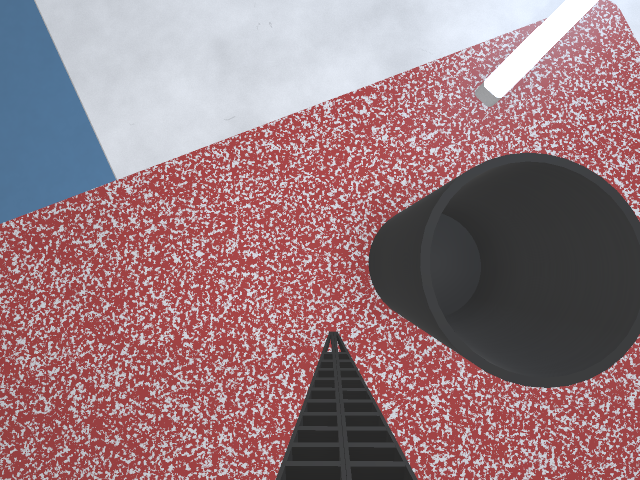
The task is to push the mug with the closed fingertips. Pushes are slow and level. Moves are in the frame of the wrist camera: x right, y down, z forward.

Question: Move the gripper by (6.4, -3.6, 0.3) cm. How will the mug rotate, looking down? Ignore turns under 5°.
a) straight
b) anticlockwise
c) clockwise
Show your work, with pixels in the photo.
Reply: The push goes from (333, 334) to (424, 280).
In the photo, it goes mostly right.
The center of mass is at (464, 267). Projected to the push's height, it's at (440, 266).
The push's line passes through the center of mass.
Pushing right, through the center of mass, slides it with almost no turn.
Answer: a
